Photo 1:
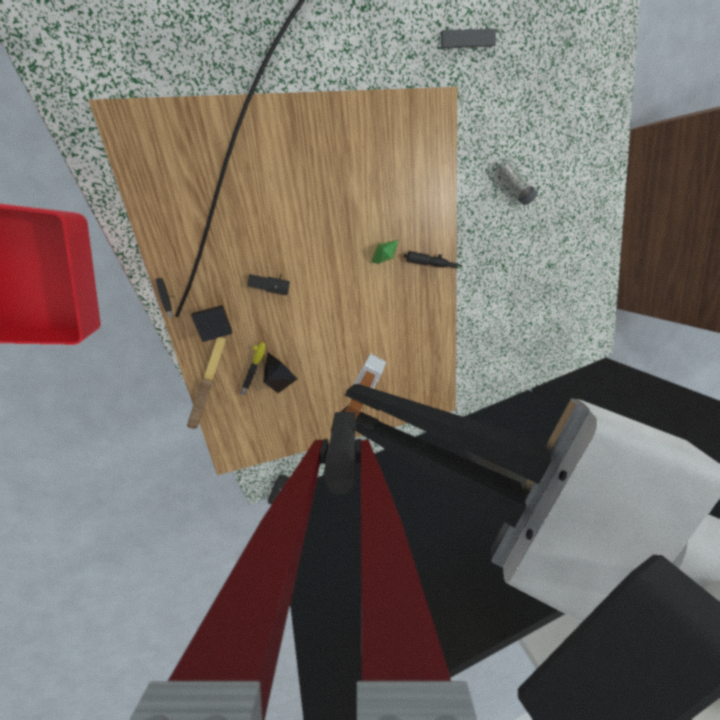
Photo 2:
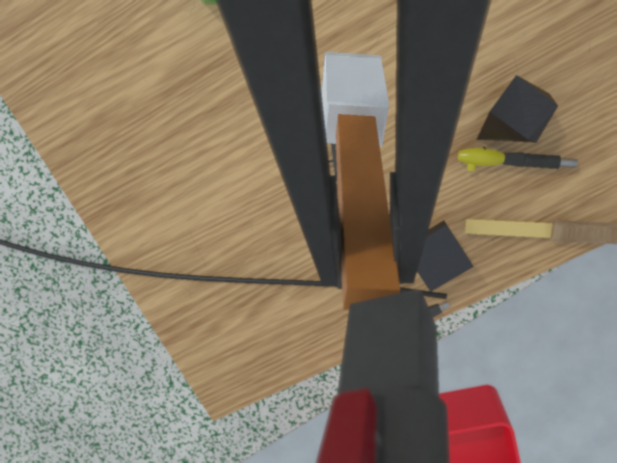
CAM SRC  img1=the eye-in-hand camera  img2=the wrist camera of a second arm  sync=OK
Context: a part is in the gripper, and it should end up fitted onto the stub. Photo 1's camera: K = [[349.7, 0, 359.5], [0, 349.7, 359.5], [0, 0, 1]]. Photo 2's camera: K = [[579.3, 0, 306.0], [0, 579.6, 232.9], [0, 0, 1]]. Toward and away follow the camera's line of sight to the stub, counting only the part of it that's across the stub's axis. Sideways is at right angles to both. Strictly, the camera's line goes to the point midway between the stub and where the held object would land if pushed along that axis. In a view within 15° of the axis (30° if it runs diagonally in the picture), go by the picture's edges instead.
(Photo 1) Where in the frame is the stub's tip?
(350, 416)

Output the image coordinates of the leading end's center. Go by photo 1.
(344, 425)

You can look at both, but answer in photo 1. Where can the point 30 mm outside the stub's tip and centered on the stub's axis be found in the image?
(336, 444)

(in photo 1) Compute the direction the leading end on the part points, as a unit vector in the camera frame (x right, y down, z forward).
[0.00, -0.19, 0.98]

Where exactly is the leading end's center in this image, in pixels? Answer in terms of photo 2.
(393, 315)

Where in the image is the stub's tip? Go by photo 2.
(371, 300)

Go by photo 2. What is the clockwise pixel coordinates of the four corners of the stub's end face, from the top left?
(347, 287), (400, 290), (394, 312), (343, 310)

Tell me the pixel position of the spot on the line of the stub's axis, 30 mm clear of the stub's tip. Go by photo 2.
(384, 444)

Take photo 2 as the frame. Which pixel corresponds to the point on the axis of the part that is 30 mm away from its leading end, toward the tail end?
(386, 452)

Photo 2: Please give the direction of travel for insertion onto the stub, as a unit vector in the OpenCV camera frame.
[0.01, -0.68, 0.73]

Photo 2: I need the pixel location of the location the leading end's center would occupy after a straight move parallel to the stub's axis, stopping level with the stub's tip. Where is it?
(391, 301)

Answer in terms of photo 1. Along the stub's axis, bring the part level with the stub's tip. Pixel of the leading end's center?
(346, 422)

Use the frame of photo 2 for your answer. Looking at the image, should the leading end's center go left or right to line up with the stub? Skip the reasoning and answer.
Left

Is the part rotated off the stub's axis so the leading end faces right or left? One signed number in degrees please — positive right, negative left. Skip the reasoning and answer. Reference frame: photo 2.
7

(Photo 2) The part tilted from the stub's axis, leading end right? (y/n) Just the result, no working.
Yes

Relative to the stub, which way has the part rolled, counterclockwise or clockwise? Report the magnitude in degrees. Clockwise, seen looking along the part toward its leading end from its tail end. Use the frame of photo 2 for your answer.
Counterclockwise, 28°

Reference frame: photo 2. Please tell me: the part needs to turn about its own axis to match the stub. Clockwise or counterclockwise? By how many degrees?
Clockwise, 28°

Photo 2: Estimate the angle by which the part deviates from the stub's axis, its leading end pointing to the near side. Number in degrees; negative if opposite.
-8

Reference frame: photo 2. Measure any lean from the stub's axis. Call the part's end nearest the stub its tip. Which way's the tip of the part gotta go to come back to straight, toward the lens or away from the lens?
Toward

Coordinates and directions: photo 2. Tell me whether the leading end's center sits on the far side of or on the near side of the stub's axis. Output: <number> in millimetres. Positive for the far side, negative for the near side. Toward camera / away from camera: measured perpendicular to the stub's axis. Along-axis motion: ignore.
1.0

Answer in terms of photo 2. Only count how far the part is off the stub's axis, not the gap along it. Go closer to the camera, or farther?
Closer.

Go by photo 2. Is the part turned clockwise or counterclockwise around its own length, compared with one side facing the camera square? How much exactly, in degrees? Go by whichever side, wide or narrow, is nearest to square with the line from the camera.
Counterclockwise, 21°

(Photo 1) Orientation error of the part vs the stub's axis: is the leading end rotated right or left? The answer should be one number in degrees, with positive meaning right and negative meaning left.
-7

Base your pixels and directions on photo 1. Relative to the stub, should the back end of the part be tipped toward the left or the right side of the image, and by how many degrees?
Toward the left side, 7 degrees

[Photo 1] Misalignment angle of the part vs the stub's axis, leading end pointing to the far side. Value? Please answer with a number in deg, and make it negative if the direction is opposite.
8
